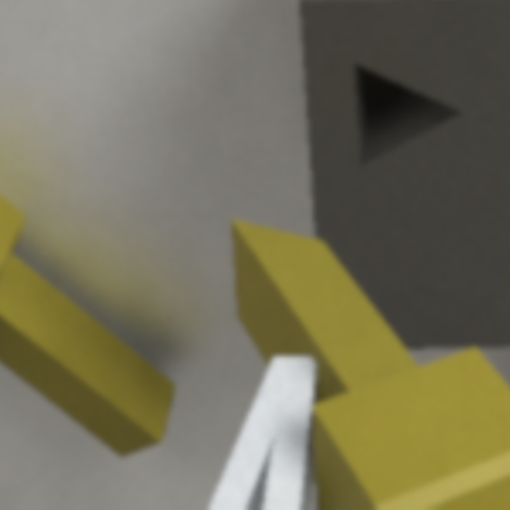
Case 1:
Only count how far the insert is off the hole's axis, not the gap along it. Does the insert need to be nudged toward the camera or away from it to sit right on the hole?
Toward it

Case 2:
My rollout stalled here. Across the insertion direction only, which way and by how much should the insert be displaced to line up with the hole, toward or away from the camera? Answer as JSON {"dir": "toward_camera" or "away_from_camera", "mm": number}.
{"dir": "toward_camera", "mm": 9.2}

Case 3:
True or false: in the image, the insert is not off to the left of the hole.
False

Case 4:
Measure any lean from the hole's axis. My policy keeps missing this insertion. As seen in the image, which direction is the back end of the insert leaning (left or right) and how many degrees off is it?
Right, 26 degrees

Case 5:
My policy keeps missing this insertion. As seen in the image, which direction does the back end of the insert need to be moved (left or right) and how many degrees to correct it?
Left, 26 degrees

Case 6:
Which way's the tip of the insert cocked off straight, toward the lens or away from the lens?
Away
